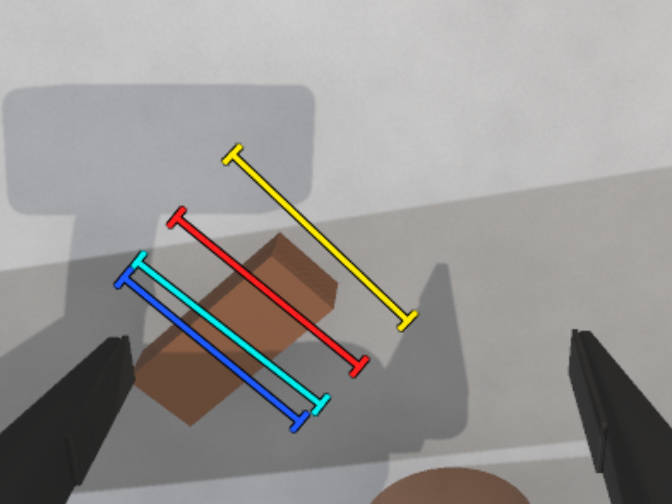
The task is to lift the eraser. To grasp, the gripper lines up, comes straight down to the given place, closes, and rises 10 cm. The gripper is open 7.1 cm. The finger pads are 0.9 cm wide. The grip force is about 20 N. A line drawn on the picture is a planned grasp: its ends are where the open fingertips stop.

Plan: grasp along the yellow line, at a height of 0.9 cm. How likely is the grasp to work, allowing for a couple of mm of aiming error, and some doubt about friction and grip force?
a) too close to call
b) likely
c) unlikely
c
